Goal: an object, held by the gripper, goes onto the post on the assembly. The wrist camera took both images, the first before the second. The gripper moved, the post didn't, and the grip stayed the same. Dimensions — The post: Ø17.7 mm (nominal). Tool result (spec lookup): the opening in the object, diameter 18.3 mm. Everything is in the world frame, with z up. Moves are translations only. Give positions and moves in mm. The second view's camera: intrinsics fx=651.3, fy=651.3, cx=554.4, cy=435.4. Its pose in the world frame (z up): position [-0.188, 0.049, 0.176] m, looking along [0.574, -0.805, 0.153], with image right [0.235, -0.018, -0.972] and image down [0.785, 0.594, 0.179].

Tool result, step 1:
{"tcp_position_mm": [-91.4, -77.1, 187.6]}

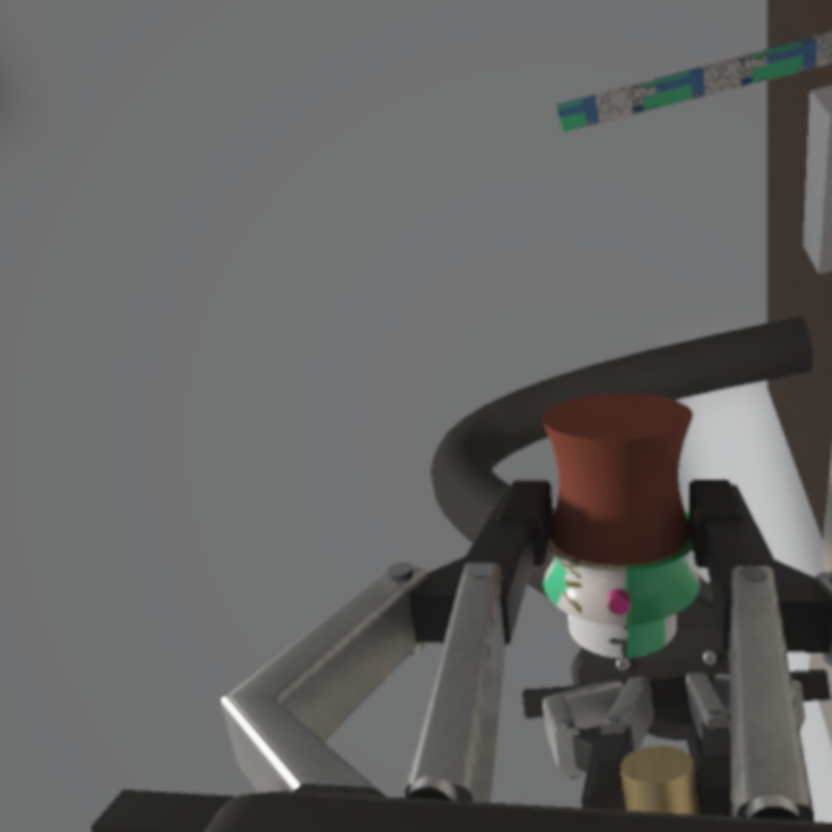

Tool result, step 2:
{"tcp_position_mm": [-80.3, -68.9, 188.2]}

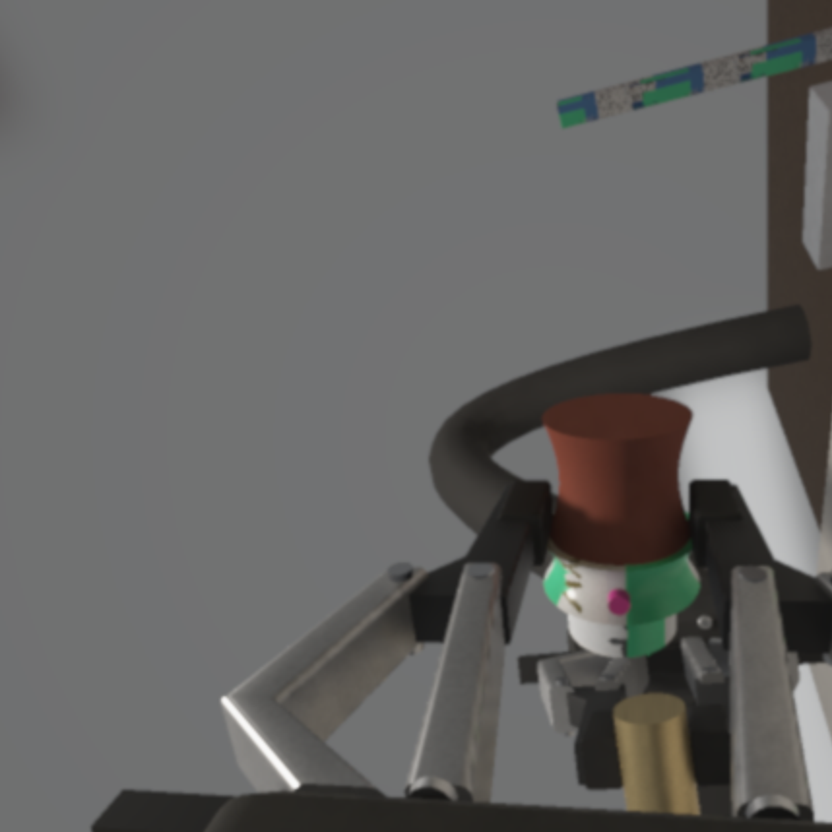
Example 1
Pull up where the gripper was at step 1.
[-91.4, -77.1, 187.6]
